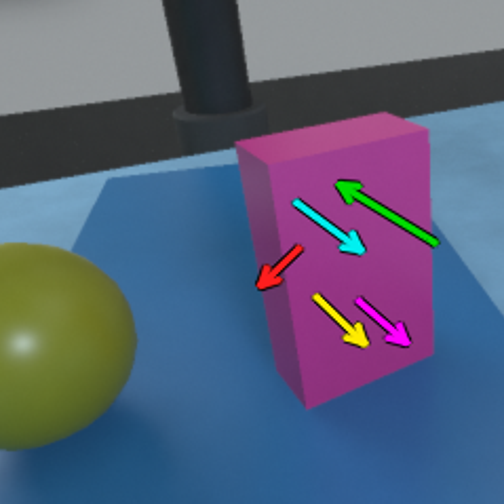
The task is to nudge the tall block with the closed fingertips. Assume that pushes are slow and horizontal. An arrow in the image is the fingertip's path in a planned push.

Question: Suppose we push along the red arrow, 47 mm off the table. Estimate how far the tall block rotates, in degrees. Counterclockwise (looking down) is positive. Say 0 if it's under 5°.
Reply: 24
